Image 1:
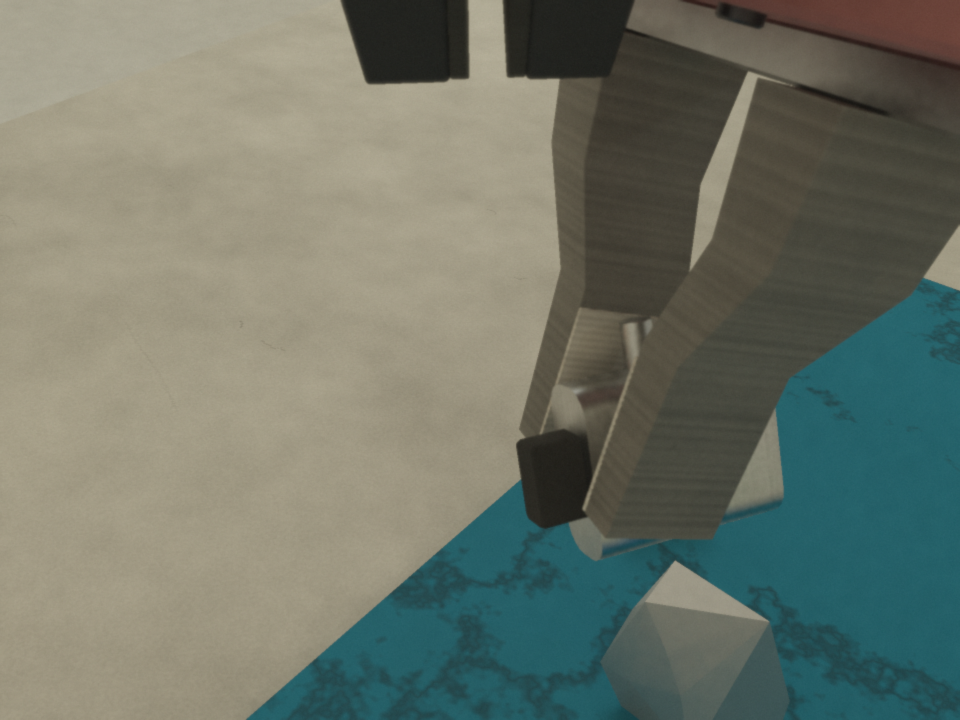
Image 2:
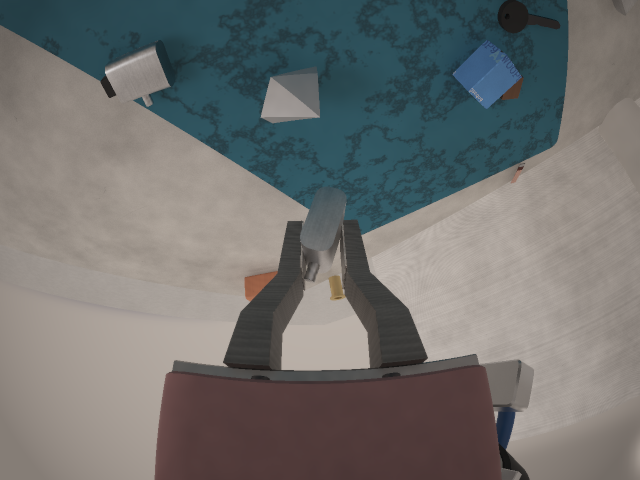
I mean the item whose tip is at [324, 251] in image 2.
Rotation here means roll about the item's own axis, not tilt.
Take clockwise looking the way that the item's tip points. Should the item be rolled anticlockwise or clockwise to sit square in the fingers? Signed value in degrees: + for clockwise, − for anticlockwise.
-18.5

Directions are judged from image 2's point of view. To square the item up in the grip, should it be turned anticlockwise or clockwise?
Anticlockwise

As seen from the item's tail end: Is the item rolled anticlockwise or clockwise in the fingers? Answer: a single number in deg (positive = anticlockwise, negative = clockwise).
-18.5
